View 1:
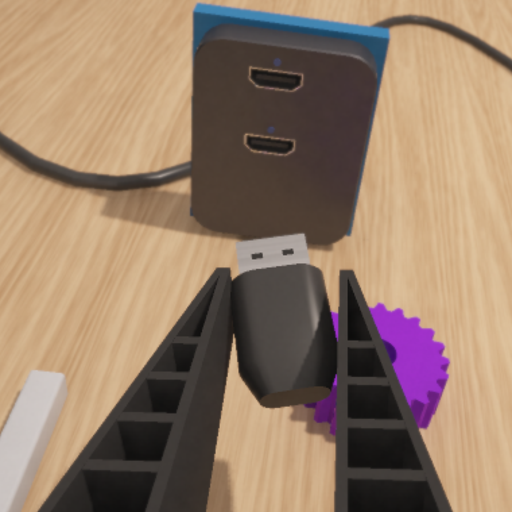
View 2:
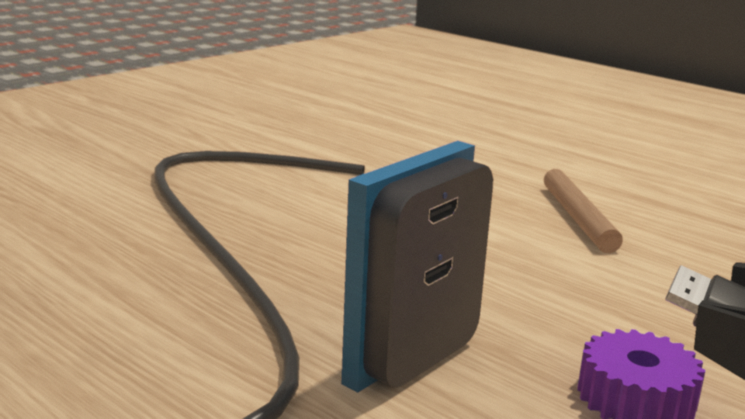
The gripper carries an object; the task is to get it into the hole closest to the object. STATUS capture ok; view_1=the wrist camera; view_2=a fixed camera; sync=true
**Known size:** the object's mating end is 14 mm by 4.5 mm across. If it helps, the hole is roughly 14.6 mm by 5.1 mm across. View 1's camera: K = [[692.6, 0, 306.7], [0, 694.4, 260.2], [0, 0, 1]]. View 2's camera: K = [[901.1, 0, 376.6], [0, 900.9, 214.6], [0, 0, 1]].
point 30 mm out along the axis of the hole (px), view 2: x=525, y=239
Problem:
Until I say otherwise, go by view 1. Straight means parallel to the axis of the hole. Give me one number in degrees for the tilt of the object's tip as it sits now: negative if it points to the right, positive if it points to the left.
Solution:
+15°
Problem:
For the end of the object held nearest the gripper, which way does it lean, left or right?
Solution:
right
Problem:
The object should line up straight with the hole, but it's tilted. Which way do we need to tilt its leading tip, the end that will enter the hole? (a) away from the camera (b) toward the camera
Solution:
a
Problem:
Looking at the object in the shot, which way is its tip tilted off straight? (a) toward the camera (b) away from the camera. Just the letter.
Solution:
a
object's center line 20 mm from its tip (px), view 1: x=284, y=328
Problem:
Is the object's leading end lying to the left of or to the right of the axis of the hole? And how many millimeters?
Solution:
5.6 mm right
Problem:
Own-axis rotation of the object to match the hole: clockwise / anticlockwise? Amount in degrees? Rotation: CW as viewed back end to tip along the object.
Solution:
8° clockwise
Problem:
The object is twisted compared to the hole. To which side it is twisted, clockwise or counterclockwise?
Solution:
Counterclockwise
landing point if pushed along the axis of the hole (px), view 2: x=453, y=210
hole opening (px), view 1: x=275, y=80
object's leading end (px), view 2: x=671, y=284
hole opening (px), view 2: x=443, y=211
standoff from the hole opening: 72.6 mm
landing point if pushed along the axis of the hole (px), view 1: x=294, y=86
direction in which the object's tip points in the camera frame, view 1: [-0.16, -0.81, 0.56]
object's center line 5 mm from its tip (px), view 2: x=689, y=292
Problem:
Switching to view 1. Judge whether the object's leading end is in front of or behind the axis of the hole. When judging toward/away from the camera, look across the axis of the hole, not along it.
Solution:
behind
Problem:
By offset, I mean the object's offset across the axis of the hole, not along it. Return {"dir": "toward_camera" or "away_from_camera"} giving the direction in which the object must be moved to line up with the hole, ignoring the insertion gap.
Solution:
{"dir": "toward_camera"}
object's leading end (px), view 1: x=270, y=243
